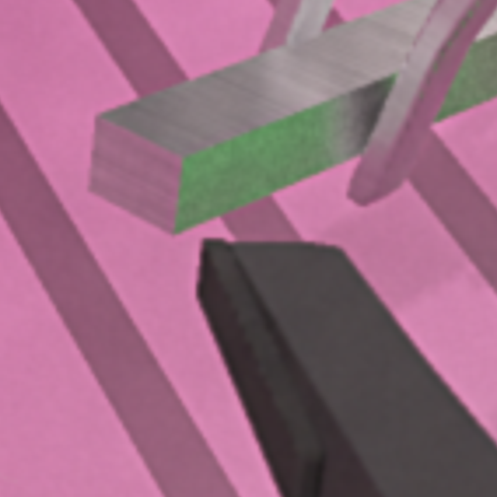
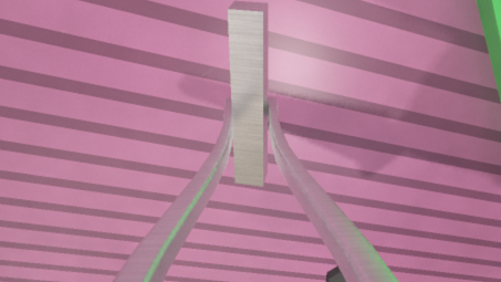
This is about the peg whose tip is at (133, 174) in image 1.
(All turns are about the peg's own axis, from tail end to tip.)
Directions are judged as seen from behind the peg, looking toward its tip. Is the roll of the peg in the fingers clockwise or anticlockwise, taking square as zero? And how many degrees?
14 degrees clockwise

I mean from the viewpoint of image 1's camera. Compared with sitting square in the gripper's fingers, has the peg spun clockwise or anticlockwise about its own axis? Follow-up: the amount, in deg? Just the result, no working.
14 degrees anticlockwise

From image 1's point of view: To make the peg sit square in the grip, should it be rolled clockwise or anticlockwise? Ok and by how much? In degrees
14 degrees clockwise

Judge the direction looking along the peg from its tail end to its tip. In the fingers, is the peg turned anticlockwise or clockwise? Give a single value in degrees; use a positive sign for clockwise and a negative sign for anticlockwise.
14
